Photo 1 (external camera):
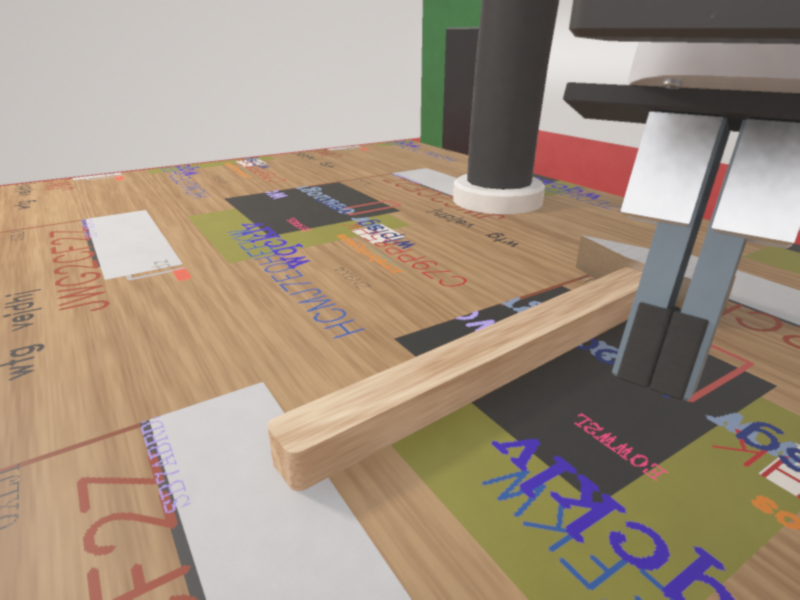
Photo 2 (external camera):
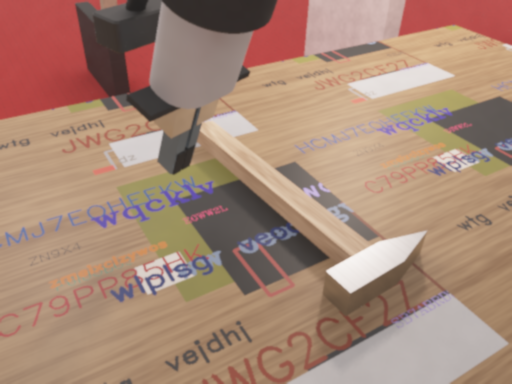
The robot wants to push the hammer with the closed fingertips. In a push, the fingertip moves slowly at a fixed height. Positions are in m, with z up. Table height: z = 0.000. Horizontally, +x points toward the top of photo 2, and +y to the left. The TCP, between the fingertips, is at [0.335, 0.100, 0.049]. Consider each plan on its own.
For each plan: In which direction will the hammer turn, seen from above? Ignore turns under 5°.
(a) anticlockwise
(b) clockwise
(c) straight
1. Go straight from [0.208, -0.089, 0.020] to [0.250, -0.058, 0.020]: c
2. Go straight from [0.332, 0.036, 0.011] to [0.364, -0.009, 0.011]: b
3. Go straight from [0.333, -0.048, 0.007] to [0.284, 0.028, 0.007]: a
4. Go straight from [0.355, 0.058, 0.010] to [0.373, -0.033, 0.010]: b
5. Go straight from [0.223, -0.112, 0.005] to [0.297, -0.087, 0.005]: a
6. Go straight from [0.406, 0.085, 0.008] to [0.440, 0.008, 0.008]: b
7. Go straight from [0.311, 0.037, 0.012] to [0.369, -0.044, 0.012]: b
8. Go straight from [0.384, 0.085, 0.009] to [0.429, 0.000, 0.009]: b
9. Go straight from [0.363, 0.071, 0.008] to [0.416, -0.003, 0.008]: b
